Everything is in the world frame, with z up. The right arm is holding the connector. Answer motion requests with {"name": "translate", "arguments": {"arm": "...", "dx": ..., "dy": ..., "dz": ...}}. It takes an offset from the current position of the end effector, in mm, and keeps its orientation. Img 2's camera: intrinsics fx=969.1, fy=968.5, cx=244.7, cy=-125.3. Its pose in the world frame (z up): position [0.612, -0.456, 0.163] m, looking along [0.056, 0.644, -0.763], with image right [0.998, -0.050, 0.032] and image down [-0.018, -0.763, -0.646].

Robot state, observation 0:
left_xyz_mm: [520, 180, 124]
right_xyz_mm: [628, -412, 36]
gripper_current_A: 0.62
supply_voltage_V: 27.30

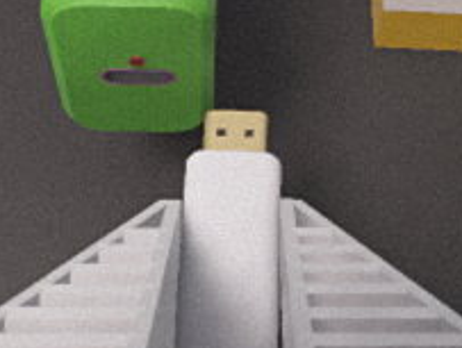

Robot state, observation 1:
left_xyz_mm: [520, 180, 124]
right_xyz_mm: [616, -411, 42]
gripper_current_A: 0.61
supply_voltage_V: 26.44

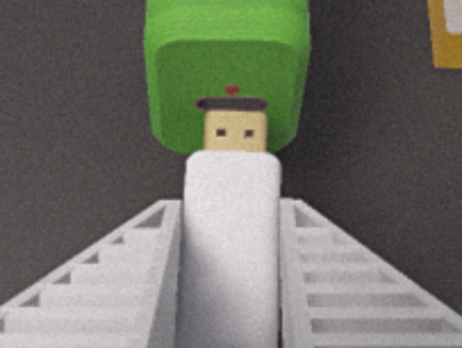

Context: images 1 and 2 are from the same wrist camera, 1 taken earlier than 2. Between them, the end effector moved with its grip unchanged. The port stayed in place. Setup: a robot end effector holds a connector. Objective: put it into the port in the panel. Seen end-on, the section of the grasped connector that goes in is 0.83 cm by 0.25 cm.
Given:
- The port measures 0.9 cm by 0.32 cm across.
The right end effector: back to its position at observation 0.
{"name": "translate", "arguments": {"arm": "right", "dx": 12, "dy": -1, "dz": -6}}
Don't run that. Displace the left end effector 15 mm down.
{"name": "translate", "arguments": {"arm": "left", "dx": 0, "dy": 0, "dz": -15}}
